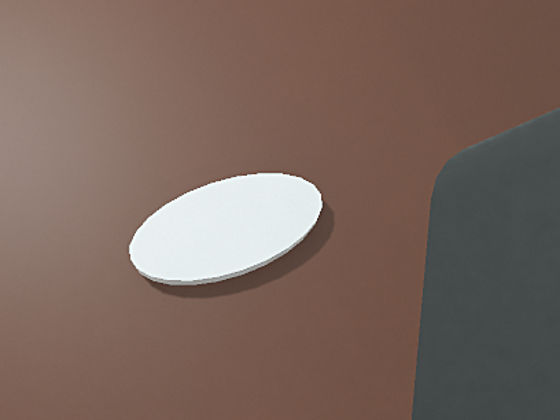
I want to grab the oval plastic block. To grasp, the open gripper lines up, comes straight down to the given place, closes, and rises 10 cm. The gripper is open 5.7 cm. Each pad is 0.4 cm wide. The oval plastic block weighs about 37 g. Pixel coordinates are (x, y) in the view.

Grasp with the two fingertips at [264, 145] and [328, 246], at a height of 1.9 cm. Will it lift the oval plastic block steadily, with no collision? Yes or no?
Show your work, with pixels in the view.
Way in: clear.
Between the pads: nothing. They close 0.7 cm short of it.
Answer: No
